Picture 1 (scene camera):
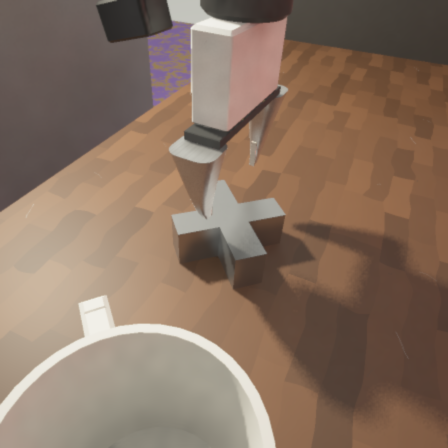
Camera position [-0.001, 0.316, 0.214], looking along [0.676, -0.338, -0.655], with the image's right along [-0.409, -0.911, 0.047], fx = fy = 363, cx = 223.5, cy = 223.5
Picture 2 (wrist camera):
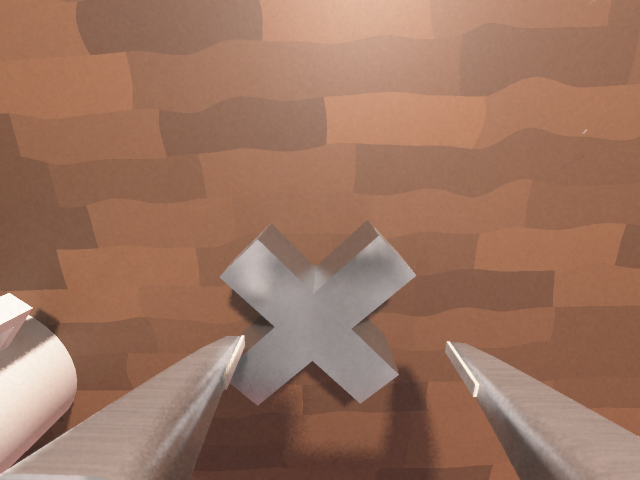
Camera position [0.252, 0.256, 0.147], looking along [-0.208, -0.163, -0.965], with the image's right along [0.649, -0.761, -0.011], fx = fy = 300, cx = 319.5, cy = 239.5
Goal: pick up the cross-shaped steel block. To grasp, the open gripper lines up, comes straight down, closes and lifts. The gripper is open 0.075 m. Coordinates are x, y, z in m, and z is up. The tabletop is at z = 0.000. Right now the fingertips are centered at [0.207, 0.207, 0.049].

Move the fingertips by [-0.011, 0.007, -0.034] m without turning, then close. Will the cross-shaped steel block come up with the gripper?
Yes

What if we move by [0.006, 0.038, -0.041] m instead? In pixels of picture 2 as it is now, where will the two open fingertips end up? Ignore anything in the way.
[210, 237] and [366, 241]

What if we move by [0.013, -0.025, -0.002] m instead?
[317, 353] and [513, 359]
